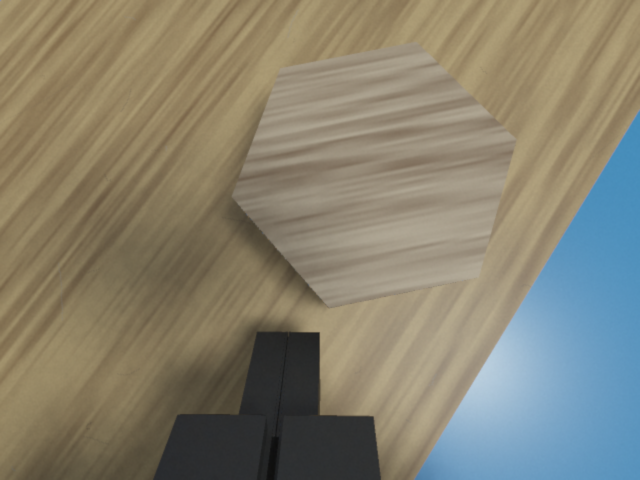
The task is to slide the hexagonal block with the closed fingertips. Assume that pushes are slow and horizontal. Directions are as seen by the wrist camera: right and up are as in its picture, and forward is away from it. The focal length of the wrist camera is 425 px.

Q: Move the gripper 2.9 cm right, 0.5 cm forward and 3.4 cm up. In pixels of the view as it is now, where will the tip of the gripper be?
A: (390, 240)

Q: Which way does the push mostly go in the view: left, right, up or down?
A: up

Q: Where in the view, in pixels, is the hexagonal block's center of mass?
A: (370, 182)

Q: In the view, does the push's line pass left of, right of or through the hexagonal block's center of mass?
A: Right of it

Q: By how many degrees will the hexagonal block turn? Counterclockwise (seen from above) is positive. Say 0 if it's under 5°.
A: 23

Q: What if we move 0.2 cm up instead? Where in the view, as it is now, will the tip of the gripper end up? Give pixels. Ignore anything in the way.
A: (290, 358)

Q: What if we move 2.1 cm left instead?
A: (213, 364)
